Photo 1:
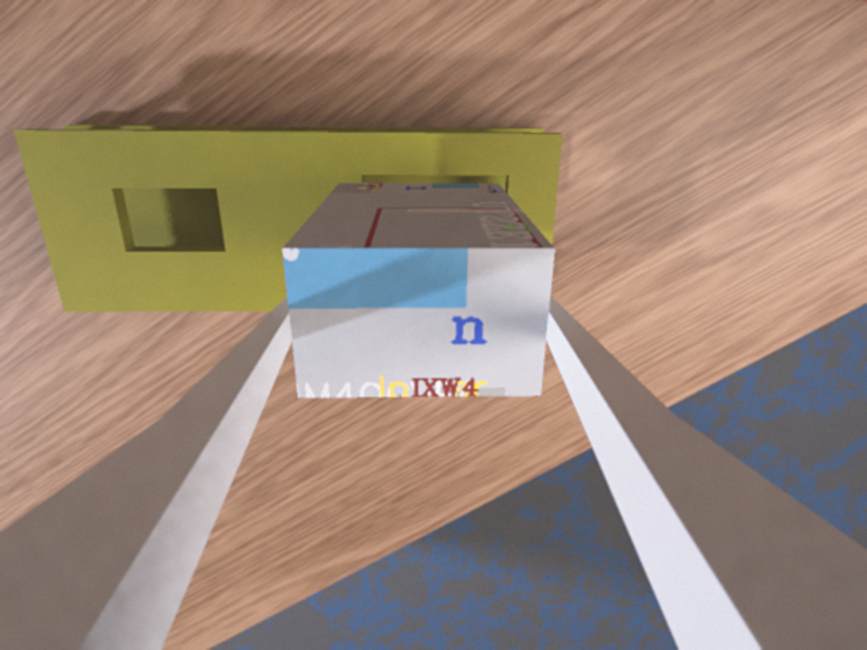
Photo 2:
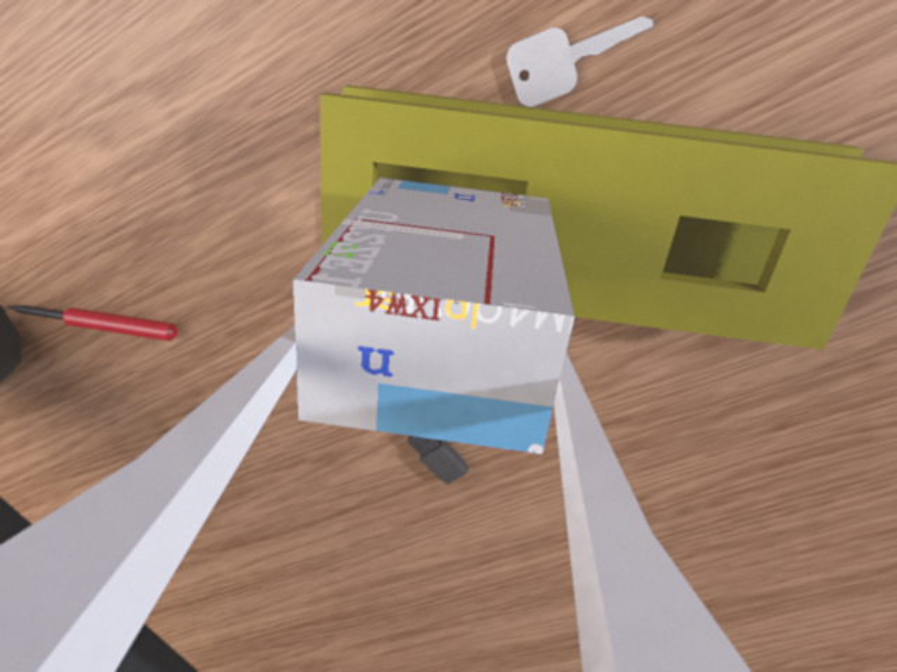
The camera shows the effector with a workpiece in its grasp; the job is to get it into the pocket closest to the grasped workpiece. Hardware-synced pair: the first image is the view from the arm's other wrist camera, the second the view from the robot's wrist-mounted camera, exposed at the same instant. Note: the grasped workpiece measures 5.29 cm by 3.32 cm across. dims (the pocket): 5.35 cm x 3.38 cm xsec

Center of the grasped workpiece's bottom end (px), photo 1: (419, 232)
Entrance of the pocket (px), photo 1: (435, 221)
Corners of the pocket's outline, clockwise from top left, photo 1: (361, 174), (509, 175), (503, 265), (365, 264)
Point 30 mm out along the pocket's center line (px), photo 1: (437, 241)
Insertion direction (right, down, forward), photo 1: [-0.02, -0.39, 0.92]
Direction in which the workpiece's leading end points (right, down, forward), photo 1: [-0.02, -0.39, 0.92]
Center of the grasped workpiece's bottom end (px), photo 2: (457, 238)
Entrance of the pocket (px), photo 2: (445, 219)
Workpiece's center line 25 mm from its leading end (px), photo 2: (451, 267)
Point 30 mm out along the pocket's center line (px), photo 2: (436, 248)
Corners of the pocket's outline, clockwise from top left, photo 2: (373, 161), (528, 181), (513, 273), (369, 254)
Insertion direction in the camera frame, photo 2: [0.09, -0.48, 0.87]
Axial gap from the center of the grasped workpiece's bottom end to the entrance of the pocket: 18.2 mm
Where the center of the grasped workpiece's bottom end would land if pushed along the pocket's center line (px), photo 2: (462, 222)
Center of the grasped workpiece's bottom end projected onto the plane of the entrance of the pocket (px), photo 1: (419, 221)
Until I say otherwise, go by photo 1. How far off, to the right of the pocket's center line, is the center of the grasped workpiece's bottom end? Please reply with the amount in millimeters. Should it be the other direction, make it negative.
-5.9
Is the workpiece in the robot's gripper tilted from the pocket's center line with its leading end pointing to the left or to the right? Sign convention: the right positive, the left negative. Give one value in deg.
0
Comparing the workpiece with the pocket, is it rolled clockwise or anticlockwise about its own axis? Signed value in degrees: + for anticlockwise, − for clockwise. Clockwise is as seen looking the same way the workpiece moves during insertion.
0
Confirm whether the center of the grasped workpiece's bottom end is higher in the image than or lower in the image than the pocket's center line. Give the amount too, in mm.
0.2 mm higher
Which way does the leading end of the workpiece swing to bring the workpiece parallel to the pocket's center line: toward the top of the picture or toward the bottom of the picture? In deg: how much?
0°
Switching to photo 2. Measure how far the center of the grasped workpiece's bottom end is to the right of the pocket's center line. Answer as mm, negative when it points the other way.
5.9
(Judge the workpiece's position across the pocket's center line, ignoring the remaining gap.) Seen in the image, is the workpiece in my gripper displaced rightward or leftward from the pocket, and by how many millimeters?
Rightward, 5.9 mm
